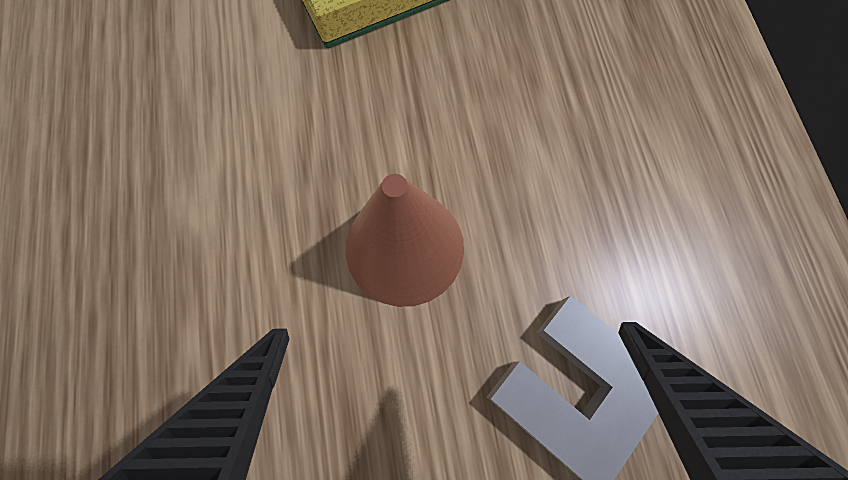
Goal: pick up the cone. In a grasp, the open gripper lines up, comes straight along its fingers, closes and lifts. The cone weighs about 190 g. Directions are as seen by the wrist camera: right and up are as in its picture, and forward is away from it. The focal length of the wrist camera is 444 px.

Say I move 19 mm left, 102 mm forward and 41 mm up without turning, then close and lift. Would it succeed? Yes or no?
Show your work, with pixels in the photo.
Open fingertips: [310, 222] and [506, 219]
Their height above the table: 54 mm
Way in: clear.
The fingers overlap it by 25 mm from their tips.
Width at the pads: 46 mm
Once gripped, the pads press on it about 20° from head-on.
Weight: about 190 g
Center of mass: [402, 234]
The pads can hold that.
Answer: Yes

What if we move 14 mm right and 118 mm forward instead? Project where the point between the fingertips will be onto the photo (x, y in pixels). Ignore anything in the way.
[463, 290]

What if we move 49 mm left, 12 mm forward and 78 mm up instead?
[314, 106]

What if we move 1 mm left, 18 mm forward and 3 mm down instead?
[446, 328]

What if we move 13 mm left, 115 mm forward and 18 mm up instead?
[418, 260]
